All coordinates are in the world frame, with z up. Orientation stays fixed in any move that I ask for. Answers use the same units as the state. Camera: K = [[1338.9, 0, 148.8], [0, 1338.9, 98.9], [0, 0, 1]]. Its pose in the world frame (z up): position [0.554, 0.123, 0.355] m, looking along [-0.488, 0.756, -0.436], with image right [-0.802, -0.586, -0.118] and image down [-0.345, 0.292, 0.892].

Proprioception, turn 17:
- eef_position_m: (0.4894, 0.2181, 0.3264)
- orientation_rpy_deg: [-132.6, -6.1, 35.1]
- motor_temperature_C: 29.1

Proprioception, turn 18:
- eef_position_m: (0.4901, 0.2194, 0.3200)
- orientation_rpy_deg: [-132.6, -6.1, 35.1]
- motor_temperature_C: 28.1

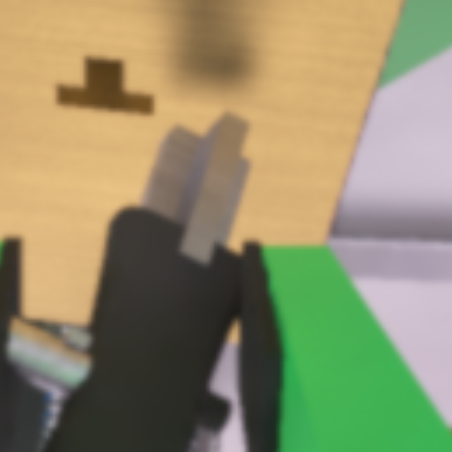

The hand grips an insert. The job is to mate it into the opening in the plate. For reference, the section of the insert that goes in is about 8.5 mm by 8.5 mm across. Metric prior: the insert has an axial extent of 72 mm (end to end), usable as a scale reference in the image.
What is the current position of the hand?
(0.4901, 0.2194, 0.3200)

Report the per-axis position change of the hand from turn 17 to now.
(0.0007, 0.0013, -0.0064)

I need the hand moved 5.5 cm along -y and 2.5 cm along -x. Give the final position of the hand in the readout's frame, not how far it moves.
(0.4651, 0.1644, 0.3200)

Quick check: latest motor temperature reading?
28.1 C

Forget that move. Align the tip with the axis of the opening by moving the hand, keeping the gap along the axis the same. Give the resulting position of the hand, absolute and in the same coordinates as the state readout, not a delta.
(0.4999, 0.2254, 0.3199)
